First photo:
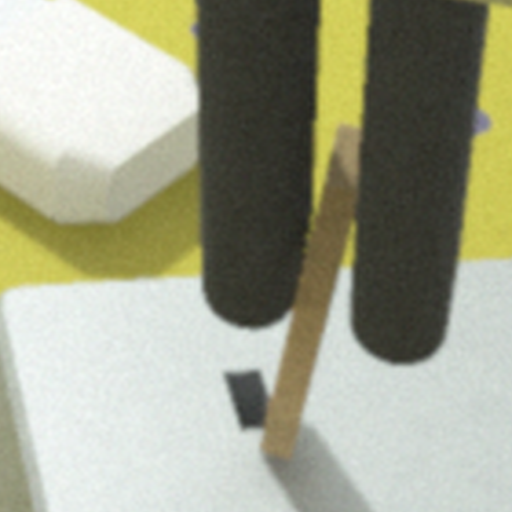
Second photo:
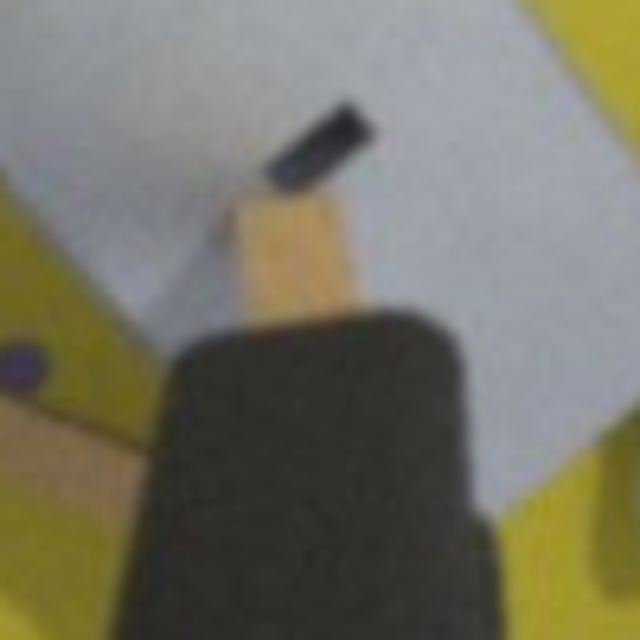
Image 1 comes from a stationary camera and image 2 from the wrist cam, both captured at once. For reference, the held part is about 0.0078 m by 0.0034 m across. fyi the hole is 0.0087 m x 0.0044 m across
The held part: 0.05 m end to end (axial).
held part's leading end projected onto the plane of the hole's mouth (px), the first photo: (280, 432)

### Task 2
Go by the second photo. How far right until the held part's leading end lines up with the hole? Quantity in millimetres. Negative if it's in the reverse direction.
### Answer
3

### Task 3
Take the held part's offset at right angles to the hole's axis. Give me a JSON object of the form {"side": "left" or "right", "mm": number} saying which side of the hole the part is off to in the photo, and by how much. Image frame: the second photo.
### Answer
{"side": "left", "mm": 3}

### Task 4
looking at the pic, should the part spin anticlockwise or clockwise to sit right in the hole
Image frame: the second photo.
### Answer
anticlockwise

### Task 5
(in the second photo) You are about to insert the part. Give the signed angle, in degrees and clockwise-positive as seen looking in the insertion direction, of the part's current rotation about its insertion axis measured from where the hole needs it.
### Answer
+24°

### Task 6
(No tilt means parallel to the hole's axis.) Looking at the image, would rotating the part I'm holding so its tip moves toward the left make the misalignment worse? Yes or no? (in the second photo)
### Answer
No

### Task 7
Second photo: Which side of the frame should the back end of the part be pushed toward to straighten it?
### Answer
Right
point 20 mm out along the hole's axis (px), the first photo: (263, 261)

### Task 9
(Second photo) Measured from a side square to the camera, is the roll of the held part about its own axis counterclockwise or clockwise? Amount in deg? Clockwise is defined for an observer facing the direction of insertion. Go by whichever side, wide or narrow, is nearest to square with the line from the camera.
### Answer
2° counterclockwise
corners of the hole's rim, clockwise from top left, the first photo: (221, 371), (260, 369), (280, 428), (240, 430)

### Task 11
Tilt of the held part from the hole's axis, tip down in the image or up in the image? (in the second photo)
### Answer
up
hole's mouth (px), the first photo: (250, 399)
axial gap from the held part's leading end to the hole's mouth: 1 mm
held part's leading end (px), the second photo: (289, 216)
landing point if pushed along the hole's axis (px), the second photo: (284, 210)

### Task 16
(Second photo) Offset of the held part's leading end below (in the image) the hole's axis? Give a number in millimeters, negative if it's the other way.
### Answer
5
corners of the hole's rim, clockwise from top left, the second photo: (259, 168), (348, 97), (379, 136), (291, 206)
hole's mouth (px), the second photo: (319, 152)
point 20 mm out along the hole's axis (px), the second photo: (413, 247)
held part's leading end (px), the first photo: (281, 424)
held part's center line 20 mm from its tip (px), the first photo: (307, 324)

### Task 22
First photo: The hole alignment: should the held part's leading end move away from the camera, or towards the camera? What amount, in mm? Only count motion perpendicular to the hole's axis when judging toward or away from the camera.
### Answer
4 mm away

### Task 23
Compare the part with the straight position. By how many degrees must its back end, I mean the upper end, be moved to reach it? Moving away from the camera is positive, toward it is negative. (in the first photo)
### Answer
+14°

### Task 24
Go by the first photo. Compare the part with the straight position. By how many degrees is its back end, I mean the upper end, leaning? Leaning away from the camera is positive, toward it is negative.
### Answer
-14°
